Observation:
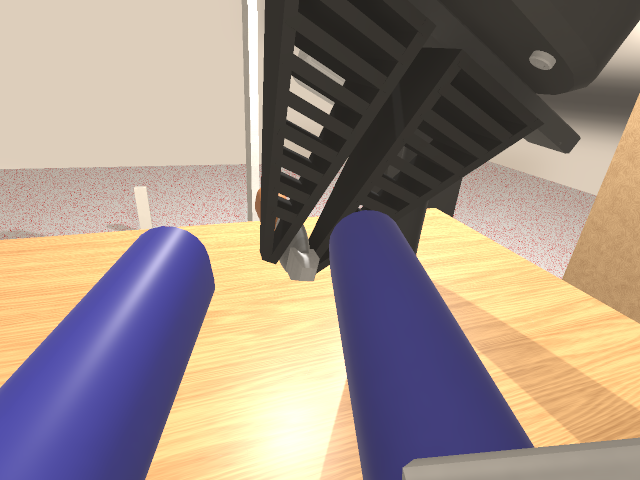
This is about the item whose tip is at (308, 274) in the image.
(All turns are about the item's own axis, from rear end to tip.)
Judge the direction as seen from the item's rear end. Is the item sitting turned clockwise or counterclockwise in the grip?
Clockwise
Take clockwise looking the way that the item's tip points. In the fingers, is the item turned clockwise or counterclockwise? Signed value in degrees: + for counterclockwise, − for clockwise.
-15.8
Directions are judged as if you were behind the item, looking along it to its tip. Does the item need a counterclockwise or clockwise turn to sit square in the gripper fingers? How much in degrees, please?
Counterclockwise, 15.8 degrees
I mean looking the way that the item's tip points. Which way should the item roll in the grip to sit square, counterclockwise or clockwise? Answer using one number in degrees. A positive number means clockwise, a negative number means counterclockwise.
-15.8
